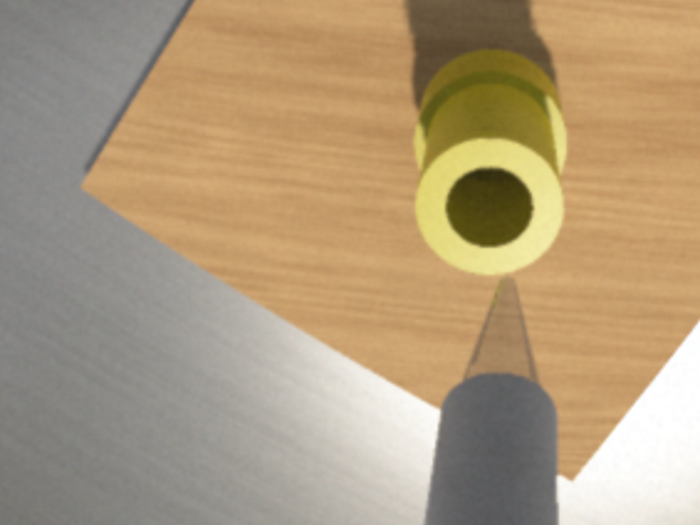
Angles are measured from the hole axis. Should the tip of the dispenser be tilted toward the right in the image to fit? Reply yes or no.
no
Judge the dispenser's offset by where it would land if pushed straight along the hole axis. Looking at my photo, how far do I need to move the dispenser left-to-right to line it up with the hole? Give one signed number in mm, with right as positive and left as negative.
-2 mm
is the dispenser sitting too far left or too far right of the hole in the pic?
too far right
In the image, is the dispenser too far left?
No
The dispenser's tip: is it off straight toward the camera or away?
Toward, by 5°.
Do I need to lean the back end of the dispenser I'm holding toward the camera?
Yes.
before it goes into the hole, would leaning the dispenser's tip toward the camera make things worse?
yes
